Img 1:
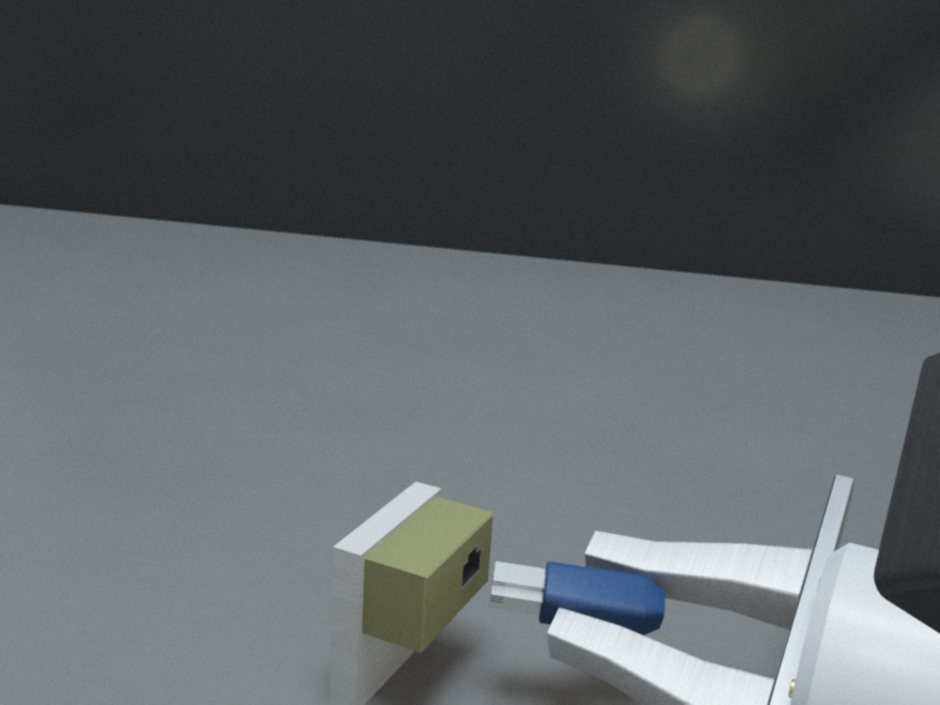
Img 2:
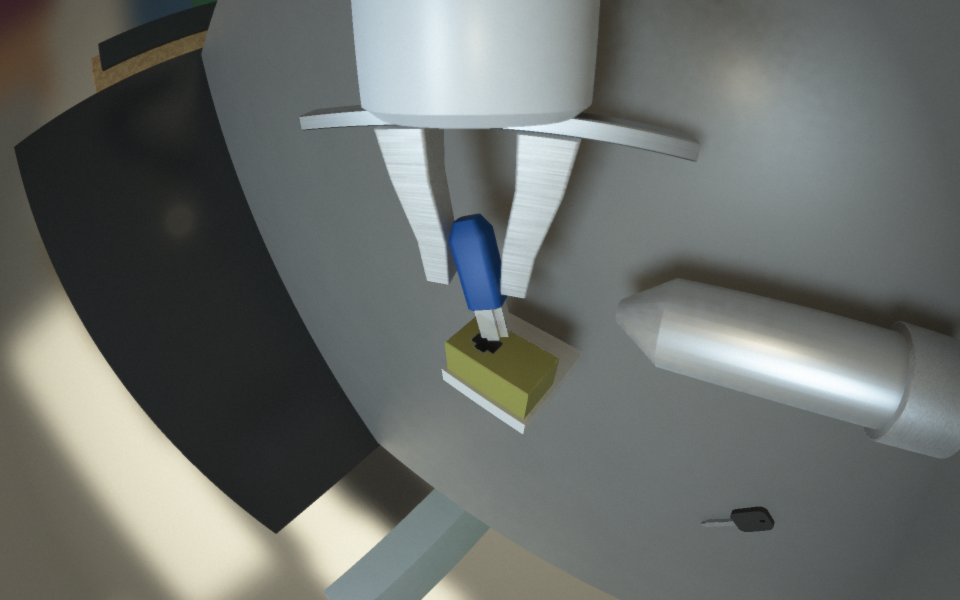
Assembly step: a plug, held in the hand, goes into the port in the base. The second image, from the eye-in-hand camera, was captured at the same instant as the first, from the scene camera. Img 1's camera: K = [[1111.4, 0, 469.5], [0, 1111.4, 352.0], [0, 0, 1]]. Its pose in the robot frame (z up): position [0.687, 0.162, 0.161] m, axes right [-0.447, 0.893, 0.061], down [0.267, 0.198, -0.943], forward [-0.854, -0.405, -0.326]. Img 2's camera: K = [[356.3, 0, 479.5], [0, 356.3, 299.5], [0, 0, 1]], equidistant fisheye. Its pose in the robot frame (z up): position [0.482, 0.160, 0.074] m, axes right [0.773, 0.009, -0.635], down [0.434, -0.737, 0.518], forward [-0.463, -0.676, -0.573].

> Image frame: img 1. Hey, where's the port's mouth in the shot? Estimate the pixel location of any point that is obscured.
(471,567)
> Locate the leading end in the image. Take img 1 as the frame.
(491,584)
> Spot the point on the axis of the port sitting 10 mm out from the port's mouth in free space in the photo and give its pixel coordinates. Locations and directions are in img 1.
(501,576)
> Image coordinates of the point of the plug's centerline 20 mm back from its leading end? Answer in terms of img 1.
(559,594)
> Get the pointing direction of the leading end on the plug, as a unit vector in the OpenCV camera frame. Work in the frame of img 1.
[-0.99, -0.14, 0.03]
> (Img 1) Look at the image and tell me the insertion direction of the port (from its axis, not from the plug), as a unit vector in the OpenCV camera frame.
[-0.90, -0.19, 0.39]
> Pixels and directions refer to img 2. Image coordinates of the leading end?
(497,333)
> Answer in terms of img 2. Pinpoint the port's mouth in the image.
(487,341)
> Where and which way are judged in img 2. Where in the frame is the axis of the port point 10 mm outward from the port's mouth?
(487,326)
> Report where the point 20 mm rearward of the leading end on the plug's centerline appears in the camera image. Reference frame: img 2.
(486,290)
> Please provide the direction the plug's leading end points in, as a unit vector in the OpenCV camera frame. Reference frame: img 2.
[0.24, 0.88, 0.41]
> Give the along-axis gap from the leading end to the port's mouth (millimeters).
9.2
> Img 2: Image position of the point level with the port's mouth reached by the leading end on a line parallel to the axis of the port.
(496,347)
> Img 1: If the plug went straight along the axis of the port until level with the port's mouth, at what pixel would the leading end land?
(463,575)
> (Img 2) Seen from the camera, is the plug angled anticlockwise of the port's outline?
Yes
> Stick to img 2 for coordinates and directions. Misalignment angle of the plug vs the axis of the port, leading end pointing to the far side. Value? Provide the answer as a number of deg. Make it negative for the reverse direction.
-16
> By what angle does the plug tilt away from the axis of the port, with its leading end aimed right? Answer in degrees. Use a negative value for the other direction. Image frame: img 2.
14
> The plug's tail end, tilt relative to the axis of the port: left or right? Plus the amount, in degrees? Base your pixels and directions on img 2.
14° left
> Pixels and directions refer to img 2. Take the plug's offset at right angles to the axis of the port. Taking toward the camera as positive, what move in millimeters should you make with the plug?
-3.2 mm
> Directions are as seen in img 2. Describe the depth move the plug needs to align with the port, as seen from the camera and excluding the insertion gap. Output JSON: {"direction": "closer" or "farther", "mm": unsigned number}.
{"direction": "farther", "mm": 3.2}
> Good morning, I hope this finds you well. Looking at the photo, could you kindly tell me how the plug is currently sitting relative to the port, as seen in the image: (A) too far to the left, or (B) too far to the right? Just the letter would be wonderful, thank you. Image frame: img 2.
B
